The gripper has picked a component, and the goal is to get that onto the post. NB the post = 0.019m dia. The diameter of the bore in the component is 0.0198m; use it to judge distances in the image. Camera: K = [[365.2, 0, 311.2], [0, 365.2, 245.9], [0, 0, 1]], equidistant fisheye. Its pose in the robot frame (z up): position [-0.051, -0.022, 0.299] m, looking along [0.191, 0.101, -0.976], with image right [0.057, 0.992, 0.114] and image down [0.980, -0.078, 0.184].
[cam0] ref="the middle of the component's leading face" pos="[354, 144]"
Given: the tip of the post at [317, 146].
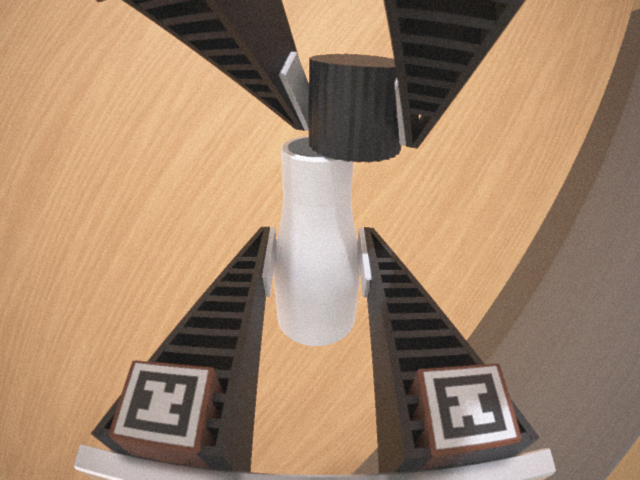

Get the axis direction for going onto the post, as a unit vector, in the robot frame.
[0.90, 0.00, -0.43]

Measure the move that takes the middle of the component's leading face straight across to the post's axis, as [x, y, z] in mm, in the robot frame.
[-0.4, -9.7, -0.9]

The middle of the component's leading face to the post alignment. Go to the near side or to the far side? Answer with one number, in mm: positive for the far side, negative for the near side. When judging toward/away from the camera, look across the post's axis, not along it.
-0.9

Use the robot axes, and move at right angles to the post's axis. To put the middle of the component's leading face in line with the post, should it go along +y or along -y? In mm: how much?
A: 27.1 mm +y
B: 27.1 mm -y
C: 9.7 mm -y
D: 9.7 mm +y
C

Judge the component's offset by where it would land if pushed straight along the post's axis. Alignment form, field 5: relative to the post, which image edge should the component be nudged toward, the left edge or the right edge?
Left edge

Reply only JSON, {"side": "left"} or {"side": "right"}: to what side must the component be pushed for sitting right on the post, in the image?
{"side": "left"}

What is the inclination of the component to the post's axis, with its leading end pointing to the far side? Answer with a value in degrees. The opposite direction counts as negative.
0

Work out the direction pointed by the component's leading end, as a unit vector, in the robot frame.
[0.90, -0.01, -0.43]
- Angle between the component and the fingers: 37°
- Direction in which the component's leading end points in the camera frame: [-0.01, 0.80, 0.60]

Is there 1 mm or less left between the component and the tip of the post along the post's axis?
Yes
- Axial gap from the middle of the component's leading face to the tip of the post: 0.6 mm
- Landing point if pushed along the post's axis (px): [354, 146]
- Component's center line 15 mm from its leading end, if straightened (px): [357, 88]
